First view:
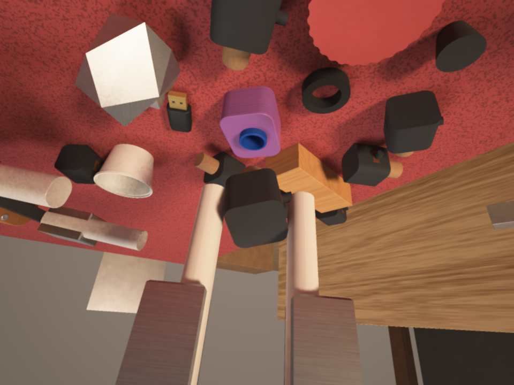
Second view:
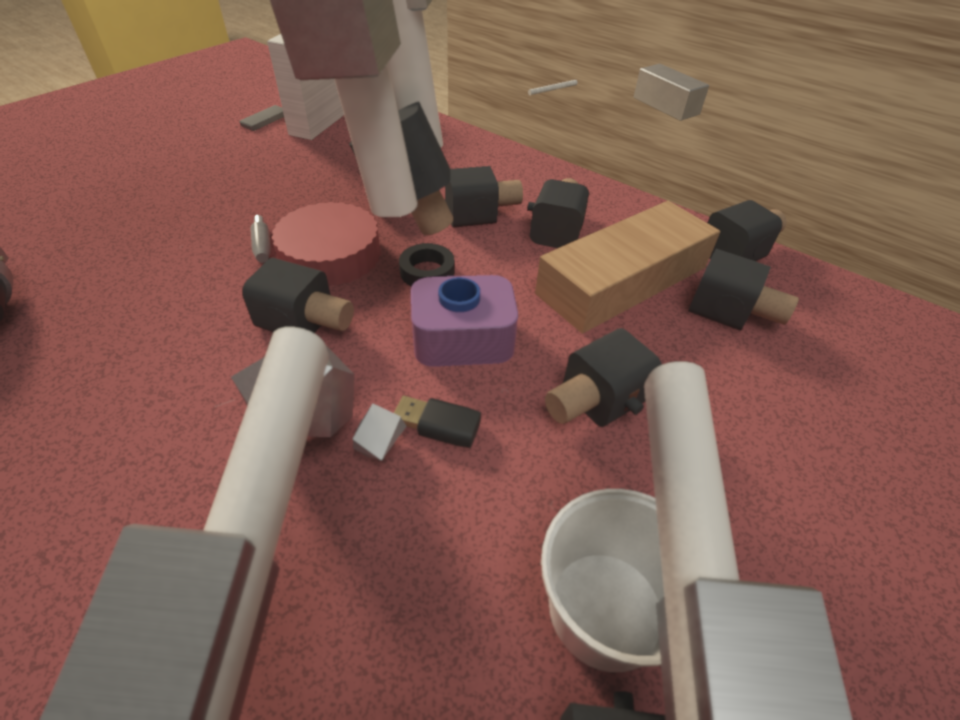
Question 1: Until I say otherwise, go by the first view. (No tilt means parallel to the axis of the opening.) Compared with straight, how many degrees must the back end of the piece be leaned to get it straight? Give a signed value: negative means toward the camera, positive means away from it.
+27.3°
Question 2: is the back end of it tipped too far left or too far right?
right
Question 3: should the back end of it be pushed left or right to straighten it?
left
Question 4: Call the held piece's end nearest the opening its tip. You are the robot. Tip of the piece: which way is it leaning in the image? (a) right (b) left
b
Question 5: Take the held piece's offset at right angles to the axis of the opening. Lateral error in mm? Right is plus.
1.3 mm
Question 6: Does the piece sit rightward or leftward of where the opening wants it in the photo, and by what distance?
Rightward, 1.3 mm
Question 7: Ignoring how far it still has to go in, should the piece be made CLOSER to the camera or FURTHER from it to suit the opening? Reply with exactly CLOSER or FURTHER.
FURTHER
